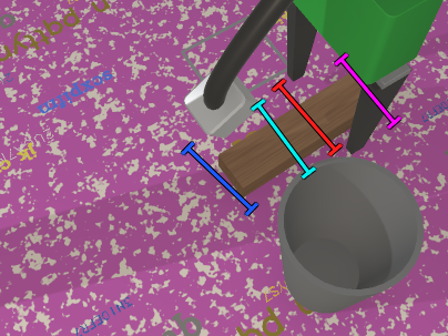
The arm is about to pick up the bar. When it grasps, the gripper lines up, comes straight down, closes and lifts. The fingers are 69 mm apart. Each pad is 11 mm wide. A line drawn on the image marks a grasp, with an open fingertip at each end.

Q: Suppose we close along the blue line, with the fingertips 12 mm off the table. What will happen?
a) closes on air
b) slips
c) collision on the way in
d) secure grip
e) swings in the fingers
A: b
